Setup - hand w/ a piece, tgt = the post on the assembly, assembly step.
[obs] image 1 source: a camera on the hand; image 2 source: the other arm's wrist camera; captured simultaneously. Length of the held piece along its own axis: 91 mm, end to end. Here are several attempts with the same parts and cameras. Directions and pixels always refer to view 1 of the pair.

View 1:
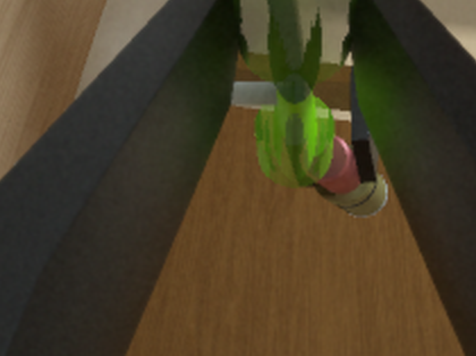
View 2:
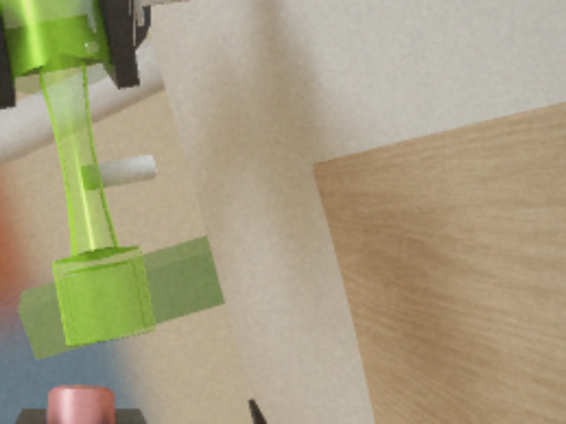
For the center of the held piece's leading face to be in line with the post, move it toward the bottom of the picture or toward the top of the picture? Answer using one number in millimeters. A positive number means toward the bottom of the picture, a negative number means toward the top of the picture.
-0.7

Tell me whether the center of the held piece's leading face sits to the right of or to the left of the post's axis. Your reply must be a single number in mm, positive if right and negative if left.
-5.6

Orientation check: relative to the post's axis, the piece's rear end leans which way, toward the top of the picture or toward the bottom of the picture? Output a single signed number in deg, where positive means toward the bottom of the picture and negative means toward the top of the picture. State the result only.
-15

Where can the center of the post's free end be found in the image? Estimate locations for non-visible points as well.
(324, 157)

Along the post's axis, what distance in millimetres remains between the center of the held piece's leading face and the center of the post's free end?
9.9 mm

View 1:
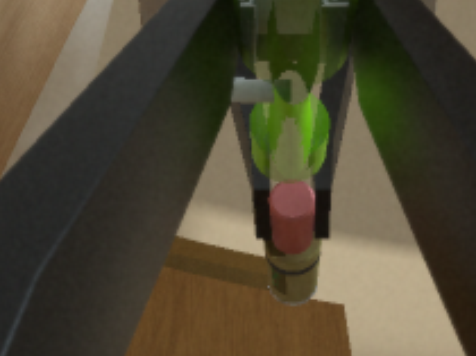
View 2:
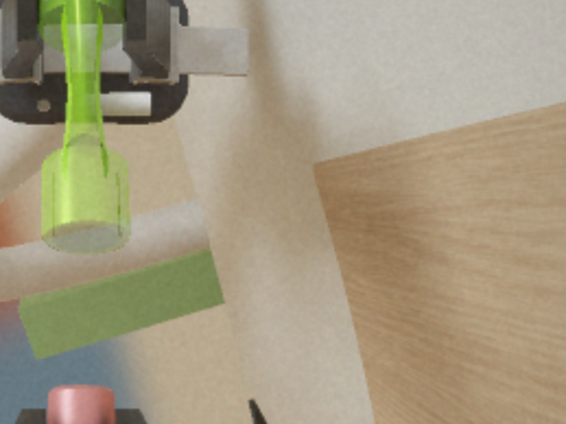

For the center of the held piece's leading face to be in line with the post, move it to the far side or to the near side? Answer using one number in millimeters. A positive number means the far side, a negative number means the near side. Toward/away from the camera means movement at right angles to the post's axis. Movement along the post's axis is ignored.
-1.6

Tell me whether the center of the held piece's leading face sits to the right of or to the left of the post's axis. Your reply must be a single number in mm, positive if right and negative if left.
-0.7

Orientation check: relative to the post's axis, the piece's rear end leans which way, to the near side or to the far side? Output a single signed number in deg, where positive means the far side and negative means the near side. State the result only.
-2

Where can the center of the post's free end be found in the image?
(292, 198)

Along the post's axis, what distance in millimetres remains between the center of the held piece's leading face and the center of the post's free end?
29.2 mm

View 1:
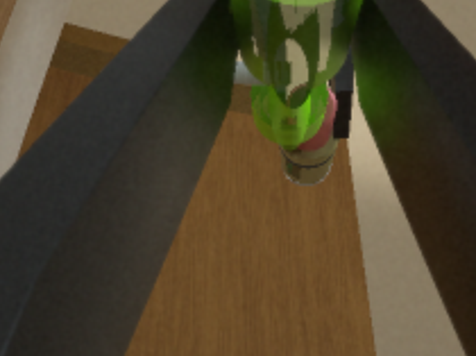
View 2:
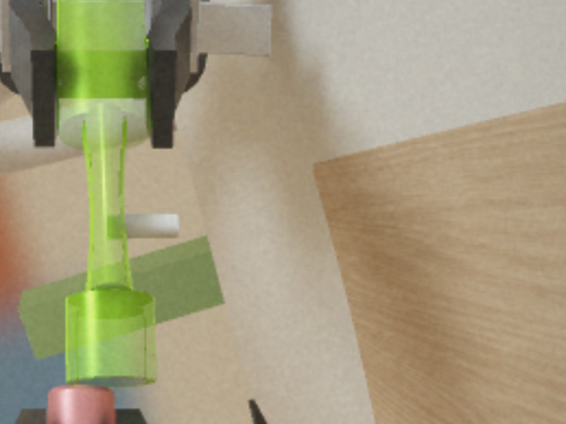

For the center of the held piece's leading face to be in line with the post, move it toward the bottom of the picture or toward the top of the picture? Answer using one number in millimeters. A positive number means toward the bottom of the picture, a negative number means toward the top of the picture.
-2.1

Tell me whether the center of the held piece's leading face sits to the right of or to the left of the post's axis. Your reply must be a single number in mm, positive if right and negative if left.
-5.7

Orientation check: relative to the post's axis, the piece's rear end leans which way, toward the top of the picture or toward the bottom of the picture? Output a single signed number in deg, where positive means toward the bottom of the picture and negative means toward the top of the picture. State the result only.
-2

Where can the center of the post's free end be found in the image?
(311, 104)

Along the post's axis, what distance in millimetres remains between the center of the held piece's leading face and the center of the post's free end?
1.6 mm

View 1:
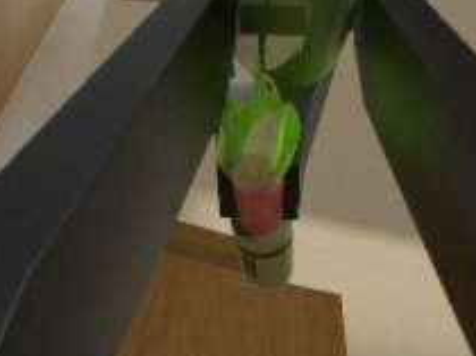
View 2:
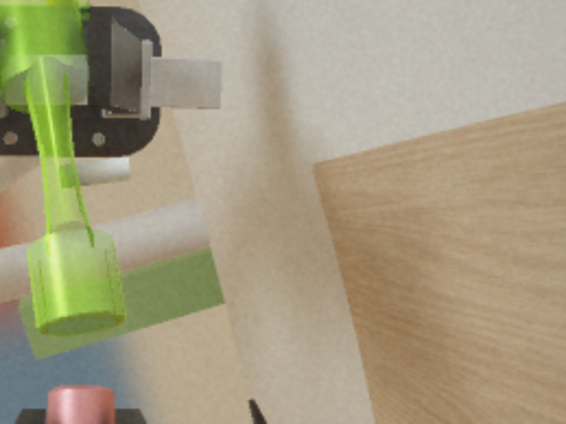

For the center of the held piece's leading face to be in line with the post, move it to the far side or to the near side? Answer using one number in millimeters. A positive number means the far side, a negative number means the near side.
-0.1

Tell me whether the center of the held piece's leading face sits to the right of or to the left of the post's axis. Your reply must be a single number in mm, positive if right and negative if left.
0.0

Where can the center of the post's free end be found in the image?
(255, 173)

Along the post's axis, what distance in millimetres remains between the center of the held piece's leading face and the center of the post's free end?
12.4 mm

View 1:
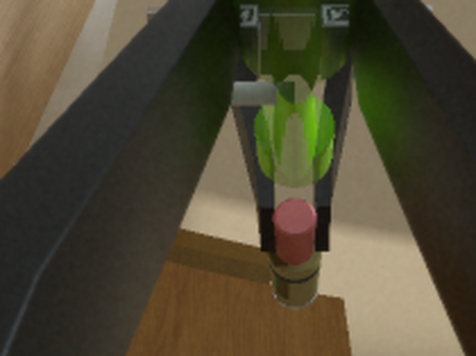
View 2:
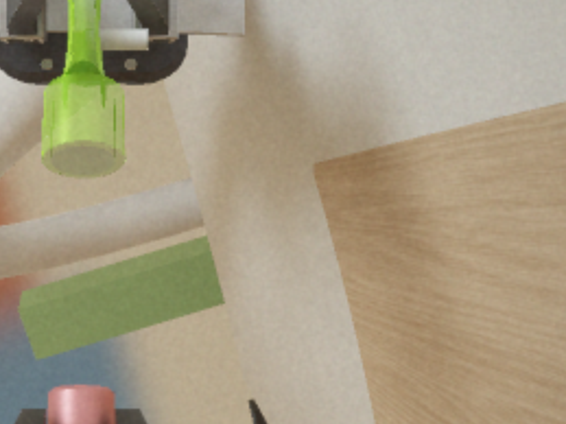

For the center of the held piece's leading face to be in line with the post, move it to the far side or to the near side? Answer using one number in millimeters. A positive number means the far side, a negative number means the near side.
0.0

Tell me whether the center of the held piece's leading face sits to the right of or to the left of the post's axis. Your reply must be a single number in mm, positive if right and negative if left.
0.0

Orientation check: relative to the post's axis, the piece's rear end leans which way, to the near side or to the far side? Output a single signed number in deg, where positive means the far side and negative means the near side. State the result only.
0

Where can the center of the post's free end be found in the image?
(294, 216)

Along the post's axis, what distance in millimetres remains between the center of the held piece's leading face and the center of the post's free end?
47.1 mm
